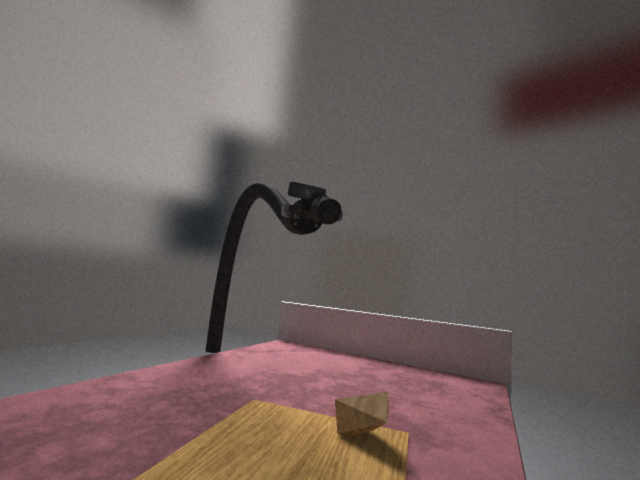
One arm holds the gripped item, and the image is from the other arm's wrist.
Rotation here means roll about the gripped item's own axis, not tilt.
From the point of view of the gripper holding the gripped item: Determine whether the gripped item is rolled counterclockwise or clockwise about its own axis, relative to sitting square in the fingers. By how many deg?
31° counterclockwise
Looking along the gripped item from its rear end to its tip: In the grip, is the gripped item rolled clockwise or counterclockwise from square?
Counterclockwise
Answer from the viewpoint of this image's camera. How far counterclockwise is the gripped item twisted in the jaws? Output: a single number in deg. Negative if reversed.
-31
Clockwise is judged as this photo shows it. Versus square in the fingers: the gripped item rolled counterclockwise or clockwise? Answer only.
Clockwise
